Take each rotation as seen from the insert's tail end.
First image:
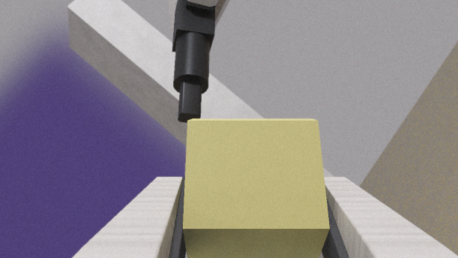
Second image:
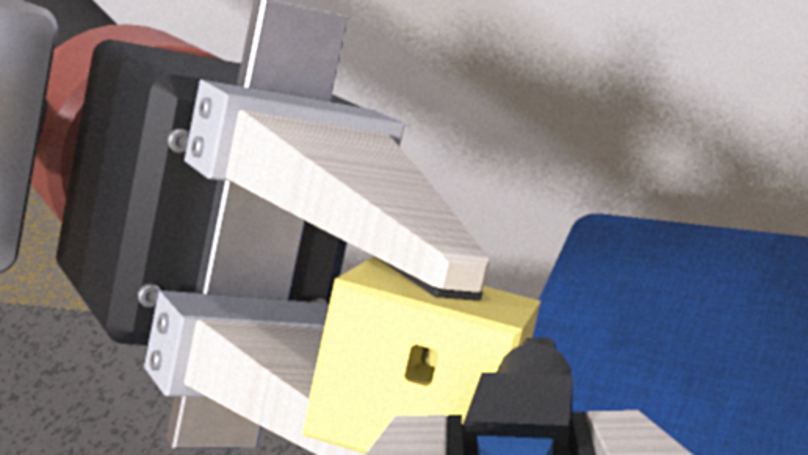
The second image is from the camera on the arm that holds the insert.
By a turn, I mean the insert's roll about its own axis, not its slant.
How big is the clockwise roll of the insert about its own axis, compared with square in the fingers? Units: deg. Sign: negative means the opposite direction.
2
